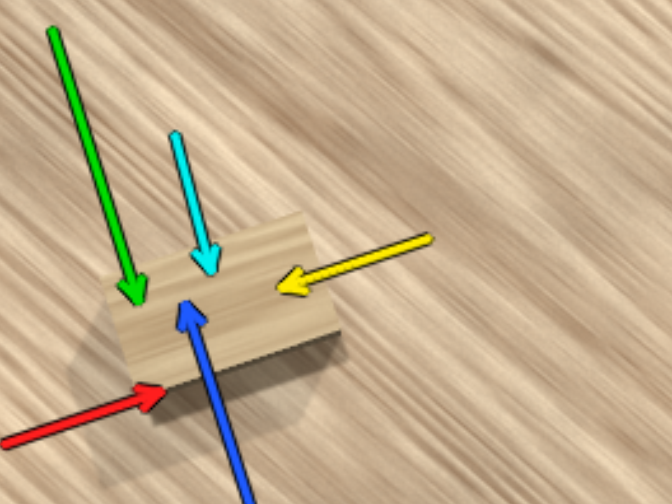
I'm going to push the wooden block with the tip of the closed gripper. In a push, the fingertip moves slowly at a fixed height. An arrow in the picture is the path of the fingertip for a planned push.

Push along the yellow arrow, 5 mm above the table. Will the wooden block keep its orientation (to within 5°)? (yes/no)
yes
